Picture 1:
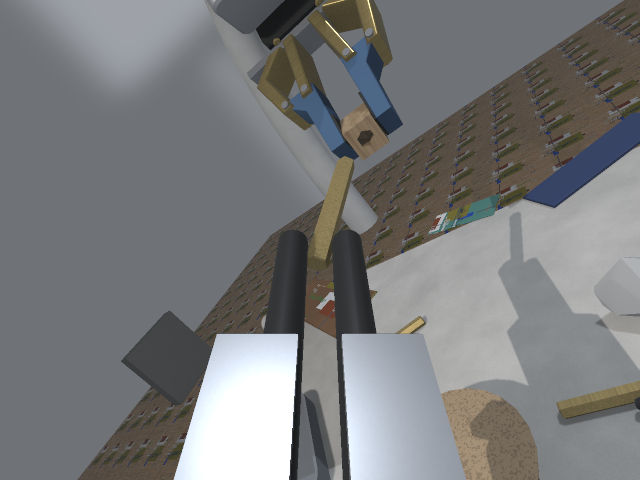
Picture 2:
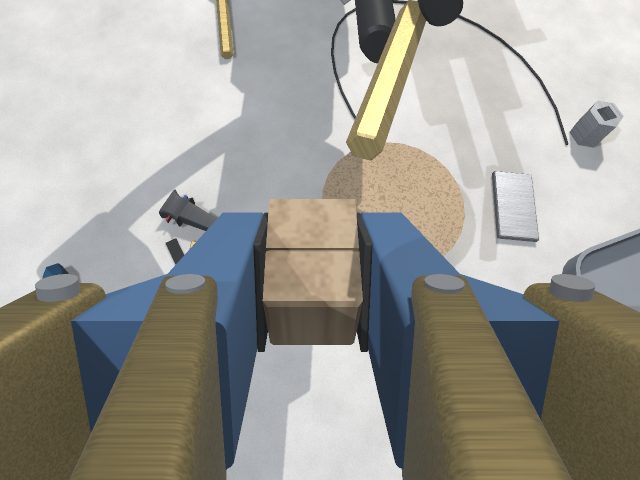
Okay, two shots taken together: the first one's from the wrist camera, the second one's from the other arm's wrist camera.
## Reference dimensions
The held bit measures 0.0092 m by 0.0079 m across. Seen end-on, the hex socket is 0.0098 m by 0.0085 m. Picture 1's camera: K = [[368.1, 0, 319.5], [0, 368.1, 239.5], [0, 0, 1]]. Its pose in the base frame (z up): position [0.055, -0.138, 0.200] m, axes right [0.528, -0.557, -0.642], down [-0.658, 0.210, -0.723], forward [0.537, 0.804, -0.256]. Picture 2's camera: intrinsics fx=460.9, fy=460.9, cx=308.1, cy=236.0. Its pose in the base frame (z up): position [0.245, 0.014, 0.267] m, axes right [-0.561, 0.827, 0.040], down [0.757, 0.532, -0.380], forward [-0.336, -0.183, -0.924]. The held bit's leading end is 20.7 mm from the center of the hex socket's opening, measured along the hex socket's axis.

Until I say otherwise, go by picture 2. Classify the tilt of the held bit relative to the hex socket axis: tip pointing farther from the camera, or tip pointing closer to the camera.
Closer
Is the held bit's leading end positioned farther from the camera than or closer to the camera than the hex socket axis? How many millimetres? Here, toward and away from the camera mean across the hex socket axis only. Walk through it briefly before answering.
Picture 2: tip at (363, 148), hex socket at (311, 226)
Picture 1: tip at (346, 163), hex socket at (366, 138)
Let g be the gap along the axis, d the offset away from picture 2's camera, and s the offset to the right in picture 2
s ≈ 12.7 mm
In picture 2 it looks 18.7 mm out along the axis: 0.8 g - 0.59 d + 0.05 s = 18.7
In picture 1 it looks 7.8 mm out along the axis: 0.37 g + 0.91 d + 0.19 s = 7.8
Solving: g = 20.7 mm, d = -2.5 mm
Final answer: 2.5 mm closer
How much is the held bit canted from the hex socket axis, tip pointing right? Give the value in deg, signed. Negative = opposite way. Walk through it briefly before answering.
Tip at (363, 148)
50 mm back along its center line: (404, 38)
If it were straight, that would be at (352, 31)
The difference has a component of 51.8 px right
At about 3.35 px/mm, that's 51.8 / 3.35 = 15.5 mm
Its rear end leans asin(15.5 / 50) = 18° that way, so its tip points left
Final answer: -18
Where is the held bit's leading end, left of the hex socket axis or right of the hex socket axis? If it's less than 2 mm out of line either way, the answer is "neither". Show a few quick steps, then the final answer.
Tip at (363, 148), hex socket at (311, 226)
Gap along the axis ≈ 20.7 mm
Pushed straight in, it lands at (370, 216)
Its miss has a component of 58.7 px right
Scale that way ≈ 4.62 px/mm
Offset = 58.7 / 4.62 = 12.7 mm
Final answer: Right
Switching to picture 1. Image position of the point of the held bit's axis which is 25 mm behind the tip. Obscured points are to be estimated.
(336, 195)
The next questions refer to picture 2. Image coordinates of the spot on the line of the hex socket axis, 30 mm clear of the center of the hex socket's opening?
(311, 133)
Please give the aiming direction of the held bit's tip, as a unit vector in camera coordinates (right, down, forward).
[-0.31, 0.77, -0.56]
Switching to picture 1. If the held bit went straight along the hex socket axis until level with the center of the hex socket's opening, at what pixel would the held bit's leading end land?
(343, 147)
